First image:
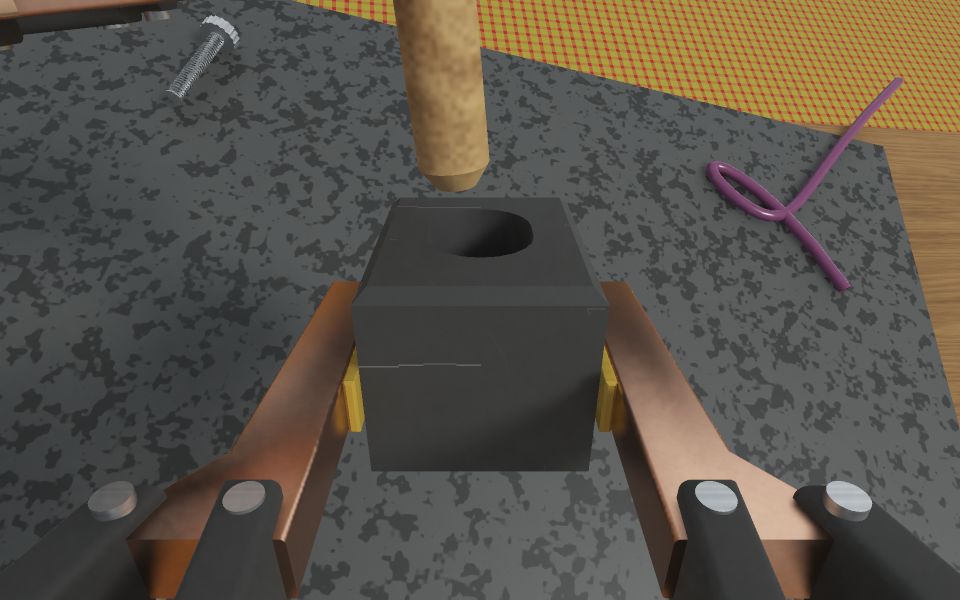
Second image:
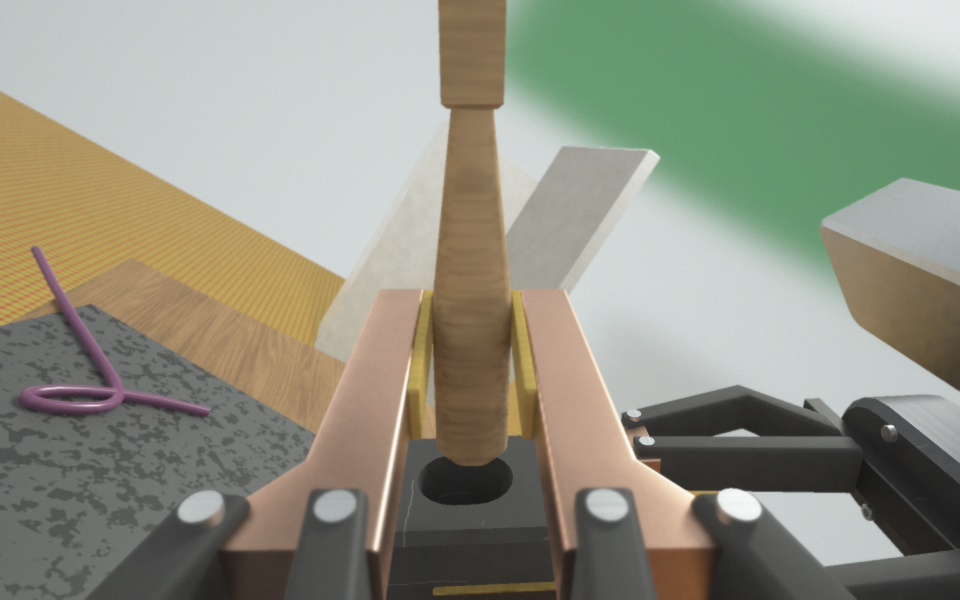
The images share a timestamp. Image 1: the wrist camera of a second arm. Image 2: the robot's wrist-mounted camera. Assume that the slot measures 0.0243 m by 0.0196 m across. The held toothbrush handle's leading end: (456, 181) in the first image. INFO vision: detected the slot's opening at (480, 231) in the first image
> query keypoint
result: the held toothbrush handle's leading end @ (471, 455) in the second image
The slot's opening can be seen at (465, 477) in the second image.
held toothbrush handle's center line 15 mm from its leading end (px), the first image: (446, 93)
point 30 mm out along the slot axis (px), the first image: (480, 59)
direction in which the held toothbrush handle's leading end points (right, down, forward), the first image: [0.09, 0.85, 0.51]
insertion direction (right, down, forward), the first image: [0.00, 0.88, 0.48]
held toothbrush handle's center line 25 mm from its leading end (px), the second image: (471, 368)
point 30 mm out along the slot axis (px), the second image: (459, 374)
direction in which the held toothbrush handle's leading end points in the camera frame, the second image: [-0.01, 0.89, 0.46]
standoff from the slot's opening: 10.2 mm
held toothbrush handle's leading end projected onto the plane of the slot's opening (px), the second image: (473, 488)
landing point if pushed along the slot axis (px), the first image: (457, 235)

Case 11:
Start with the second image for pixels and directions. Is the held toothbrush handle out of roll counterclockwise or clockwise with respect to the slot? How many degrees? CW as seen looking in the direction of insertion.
0 degrees

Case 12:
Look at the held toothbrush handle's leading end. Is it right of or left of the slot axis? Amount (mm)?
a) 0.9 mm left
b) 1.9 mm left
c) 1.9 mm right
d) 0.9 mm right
c

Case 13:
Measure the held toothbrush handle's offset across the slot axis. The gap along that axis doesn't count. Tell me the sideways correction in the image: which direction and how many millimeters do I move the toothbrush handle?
Left, 1.9 mm

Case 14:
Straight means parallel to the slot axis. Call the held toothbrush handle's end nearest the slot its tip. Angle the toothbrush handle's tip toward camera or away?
toward

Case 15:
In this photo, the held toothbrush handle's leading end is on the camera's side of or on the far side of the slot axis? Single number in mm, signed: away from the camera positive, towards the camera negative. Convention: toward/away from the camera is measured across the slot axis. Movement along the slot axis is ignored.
-4.3

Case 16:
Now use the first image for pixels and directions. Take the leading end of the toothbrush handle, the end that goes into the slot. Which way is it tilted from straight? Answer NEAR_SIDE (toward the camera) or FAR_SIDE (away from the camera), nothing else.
FAR_SIDE

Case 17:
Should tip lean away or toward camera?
toward
